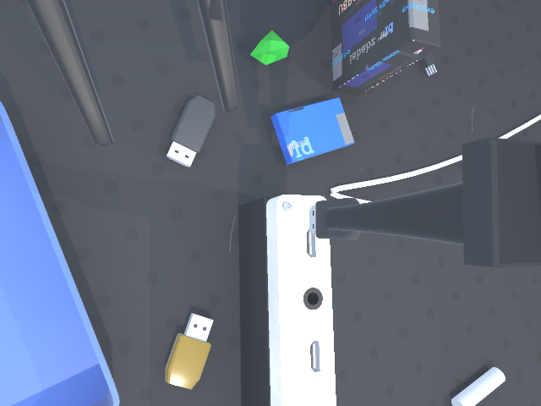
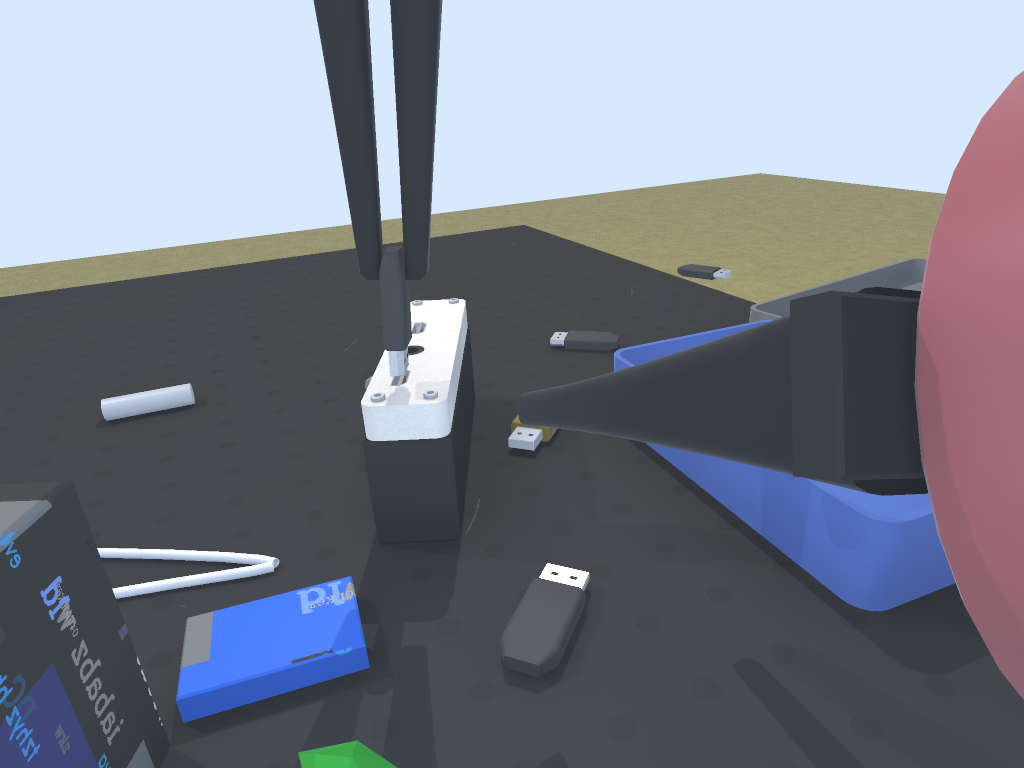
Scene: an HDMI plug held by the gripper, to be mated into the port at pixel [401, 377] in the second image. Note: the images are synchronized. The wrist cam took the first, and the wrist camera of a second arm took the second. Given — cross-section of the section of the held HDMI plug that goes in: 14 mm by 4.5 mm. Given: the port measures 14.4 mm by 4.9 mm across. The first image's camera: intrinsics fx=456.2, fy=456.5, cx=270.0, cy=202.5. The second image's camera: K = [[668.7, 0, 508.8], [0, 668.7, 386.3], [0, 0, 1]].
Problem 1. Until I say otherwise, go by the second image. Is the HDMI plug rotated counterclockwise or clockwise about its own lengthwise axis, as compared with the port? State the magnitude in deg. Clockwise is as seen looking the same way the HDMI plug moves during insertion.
0°
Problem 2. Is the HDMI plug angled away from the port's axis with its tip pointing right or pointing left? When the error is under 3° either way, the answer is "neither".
left
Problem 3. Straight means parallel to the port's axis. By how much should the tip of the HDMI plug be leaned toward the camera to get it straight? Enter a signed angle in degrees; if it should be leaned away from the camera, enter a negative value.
-4°
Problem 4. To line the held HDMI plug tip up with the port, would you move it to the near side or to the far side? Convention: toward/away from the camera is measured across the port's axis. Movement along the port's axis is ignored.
far side
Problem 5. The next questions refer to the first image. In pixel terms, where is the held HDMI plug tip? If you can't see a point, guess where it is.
(313, 219)
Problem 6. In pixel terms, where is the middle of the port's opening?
(311, 242)
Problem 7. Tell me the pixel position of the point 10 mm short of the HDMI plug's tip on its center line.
(323, 219)
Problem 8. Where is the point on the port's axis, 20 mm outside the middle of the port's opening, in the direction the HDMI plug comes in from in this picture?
(332, 241)
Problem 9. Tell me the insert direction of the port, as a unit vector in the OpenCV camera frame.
[-0.39, 0.12, 0.91]
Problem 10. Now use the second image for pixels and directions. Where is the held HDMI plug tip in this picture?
(400, 369)
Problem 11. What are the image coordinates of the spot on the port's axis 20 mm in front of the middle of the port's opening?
(394, 323)
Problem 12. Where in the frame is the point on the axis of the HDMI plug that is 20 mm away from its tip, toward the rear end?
(396, 311)
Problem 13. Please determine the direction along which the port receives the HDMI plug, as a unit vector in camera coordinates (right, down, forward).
[0.05, 0.91, 0.41]
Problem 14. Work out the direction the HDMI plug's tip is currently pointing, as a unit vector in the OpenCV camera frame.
[0.00, 0.94, 0.34]
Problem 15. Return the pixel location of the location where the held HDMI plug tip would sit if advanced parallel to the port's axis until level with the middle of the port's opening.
(402, 389)
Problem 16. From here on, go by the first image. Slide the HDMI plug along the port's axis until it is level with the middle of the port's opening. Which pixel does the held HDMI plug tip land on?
(306, 221)
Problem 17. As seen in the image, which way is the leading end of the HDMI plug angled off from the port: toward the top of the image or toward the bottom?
top
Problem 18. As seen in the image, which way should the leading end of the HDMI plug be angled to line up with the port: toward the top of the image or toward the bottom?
bottom
